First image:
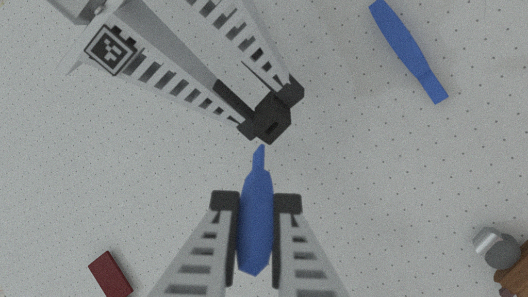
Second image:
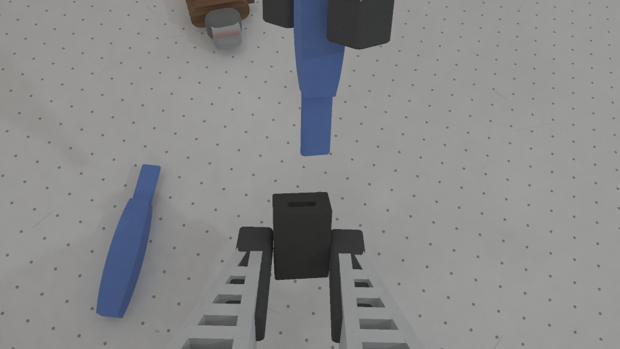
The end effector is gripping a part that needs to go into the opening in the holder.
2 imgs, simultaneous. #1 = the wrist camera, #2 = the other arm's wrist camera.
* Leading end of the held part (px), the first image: [258, 150]
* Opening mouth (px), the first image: [271, 128]
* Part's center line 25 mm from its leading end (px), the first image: [256, 188]
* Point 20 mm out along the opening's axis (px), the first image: [271, 153]
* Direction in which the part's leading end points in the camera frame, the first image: [0.01, -0.57, 0.82]
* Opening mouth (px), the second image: [301, 202]
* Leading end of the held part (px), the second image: [315, 153]
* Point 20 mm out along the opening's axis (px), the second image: [302, 140]
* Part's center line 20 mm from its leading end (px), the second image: [317, 79]
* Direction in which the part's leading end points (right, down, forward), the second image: [-0.03, 0.87, 0.50]
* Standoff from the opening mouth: 19 mm
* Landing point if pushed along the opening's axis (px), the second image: [313, 212]
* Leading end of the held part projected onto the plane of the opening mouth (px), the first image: [259, 126]
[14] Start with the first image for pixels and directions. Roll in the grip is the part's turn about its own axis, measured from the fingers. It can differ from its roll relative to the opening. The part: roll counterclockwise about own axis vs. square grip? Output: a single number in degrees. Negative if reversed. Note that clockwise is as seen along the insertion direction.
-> -30
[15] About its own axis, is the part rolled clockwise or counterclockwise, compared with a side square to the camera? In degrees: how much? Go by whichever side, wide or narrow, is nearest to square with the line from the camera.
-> 30° clockwise
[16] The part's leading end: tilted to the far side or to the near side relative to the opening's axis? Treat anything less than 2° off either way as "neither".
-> neither
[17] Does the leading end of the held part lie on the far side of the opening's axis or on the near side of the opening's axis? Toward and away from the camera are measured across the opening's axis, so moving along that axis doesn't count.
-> Near side
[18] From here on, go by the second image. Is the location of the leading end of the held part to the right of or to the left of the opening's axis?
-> Right
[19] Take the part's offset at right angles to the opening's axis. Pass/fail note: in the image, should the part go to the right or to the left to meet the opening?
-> To the left
